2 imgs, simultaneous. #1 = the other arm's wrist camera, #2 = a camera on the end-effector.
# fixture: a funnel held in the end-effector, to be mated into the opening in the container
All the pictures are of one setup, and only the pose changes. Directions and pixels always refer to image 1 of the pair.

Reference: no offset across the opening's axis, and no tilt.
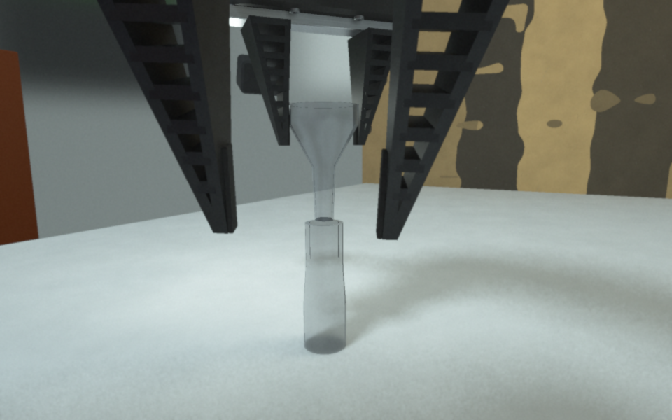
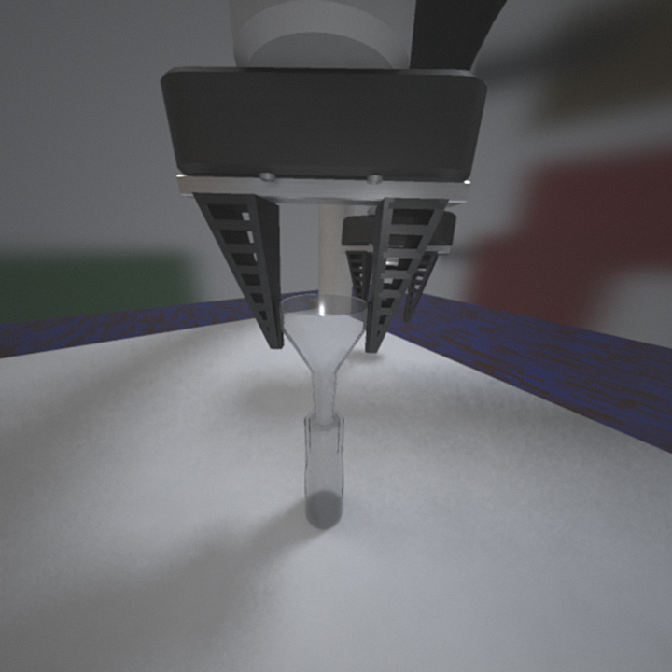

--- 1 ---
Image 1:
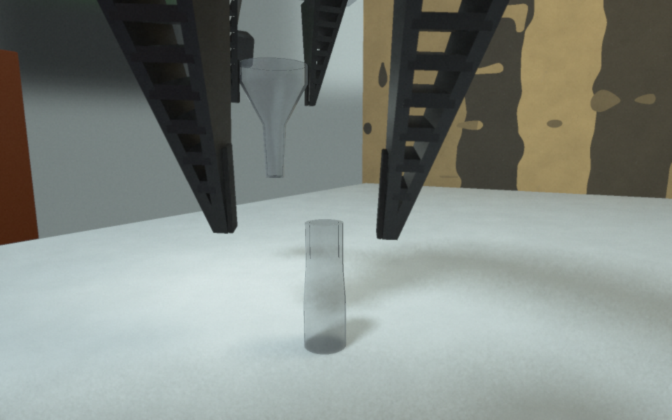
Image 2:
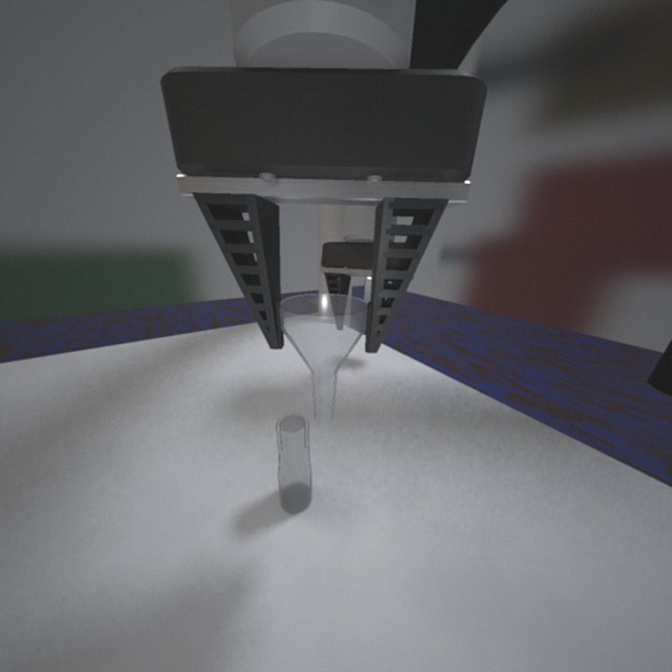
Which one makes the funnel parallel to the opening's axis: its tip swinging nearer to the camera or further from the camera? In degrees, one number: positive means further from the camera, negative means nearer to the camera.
0
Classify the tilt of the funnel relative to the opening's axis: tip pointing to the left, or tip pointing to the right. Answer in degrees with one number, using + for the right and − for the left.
-1
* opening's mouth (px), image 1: (324, 222)

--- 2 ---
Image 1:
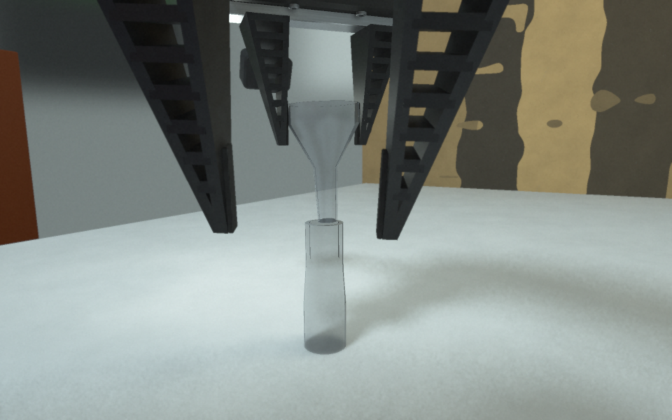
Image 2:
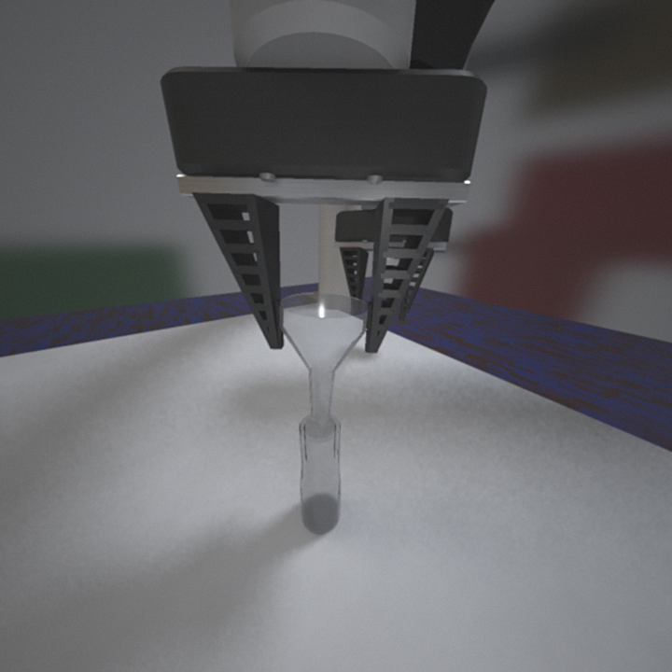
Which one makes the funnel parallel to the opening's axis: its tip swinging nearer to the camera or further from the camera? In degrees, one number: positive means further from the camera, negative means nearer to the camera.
-1
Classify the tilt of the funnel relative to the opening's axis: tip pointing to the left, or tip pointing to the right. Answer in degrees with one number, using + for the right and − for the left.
2
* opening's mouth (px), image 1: (324, 222)

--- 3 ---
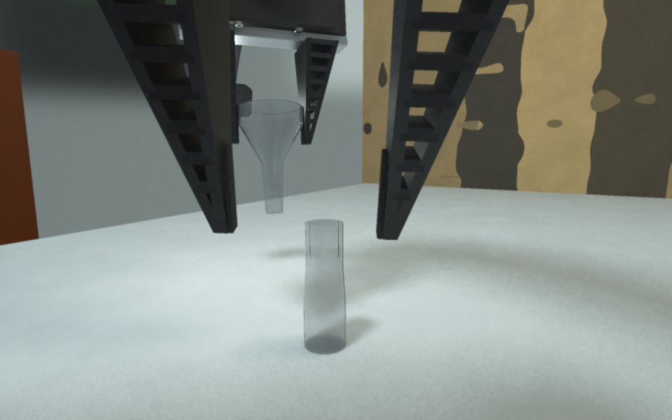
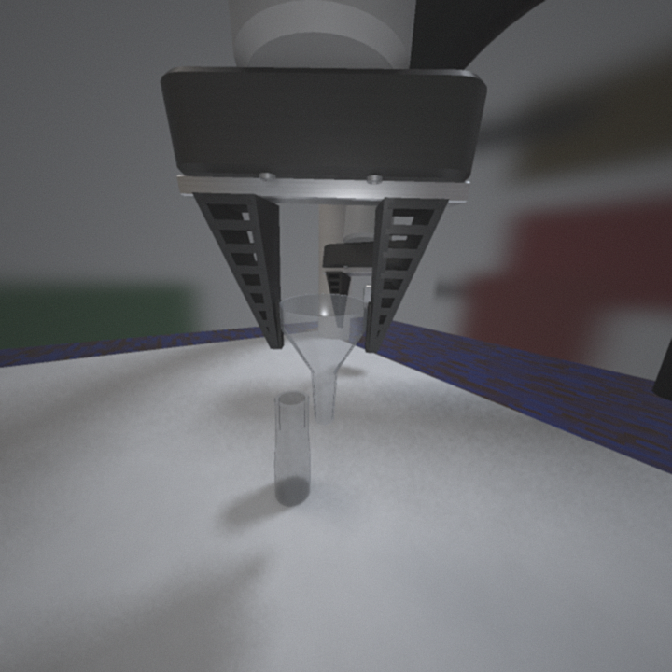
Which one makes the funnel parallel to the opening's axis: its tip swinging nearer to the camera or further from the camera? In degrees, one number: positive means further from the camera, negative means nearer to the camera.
8
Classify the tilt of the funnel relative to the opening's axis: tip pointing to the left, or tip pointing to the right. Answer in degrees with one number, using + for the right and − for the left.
1
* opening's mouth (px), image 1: (324, 222)

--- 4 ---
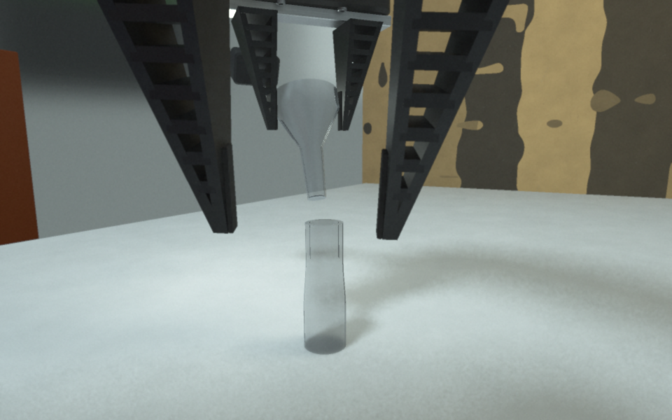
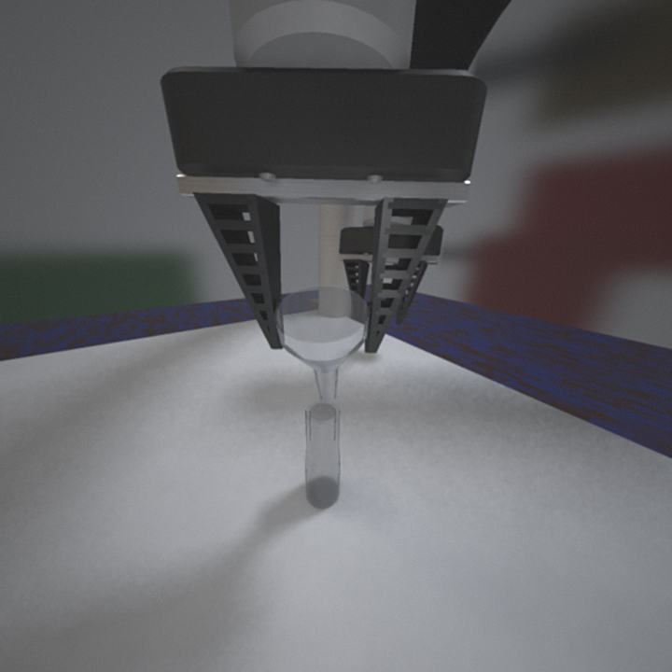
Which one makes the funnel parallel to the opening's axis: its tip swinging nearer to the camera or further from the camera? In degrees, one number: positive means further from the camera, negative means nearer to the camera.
20
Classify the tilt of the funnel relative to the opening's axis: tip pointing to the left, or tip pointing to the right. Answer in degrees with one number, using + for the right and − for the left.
6
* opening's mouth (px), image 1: (324, 222)

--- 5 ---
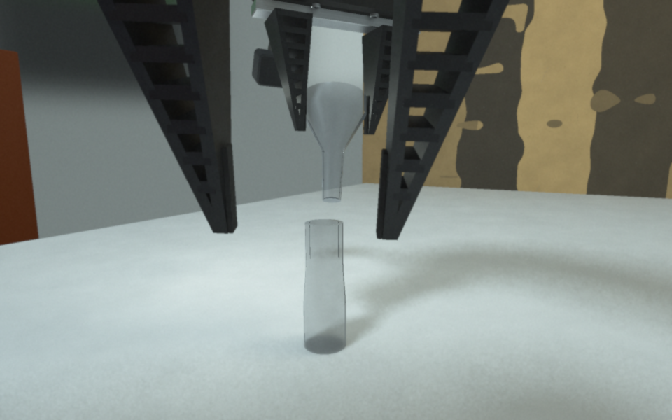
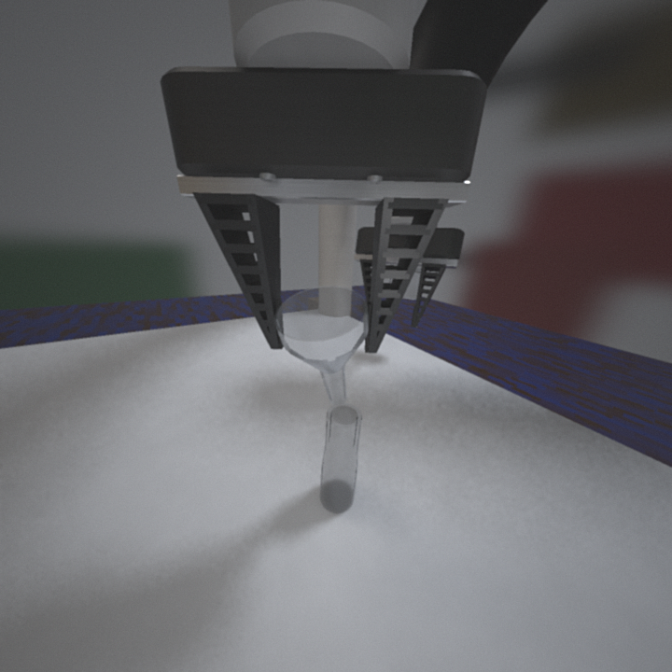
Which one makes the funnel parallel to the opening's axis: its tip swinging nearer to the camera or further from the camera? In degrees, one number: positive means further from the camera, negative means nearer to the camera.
22
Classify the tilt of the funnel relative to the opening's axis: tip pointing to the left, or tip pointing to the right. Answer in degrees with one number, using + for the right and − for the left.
-2
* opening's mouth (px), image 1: (324, 222)
